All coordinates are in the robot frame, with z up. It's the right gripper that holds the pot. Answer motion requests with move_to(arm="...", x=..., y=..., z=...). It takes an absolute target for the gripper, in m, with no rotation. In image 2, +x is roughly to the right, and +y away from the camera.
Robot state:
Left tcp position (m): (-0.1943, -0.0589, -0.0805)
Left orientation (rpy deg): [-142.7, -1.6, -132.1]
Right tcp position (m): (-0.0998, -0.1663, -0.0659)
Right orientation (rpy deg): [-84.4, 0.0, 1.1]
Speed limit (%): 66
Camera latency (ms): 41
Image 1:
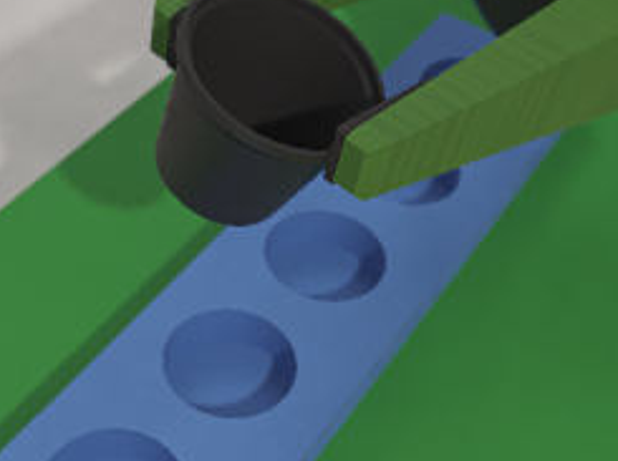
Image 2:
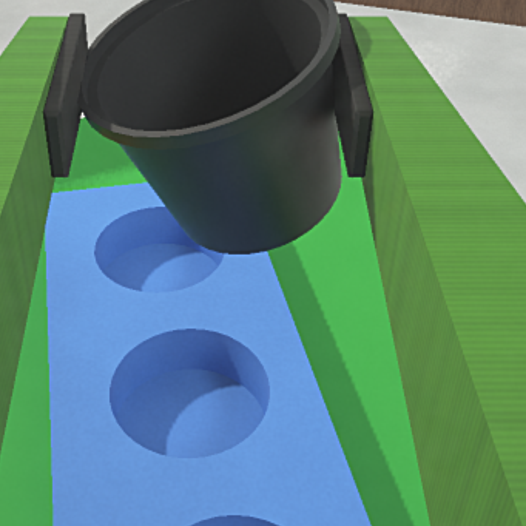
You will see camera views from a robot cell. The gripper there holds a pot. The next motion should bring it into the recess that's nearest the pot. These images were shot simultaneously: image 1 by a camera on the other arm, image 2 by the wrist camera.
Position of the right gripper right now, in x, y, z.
(-0.0998, -0.1663, -0.0659)
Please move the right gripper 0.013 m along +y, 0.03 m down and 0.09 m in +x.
move_to(arm="right", x=-0.0098, y=-0.1533, z=-0.0959)
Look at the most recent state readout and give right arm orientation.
[-84.4, 0.0, 1.1]
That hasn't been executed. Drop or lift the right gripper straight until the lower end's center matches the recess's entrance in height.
move_to(arm="right", x=-0.0998, y=-0.1663, z=-0.1121)
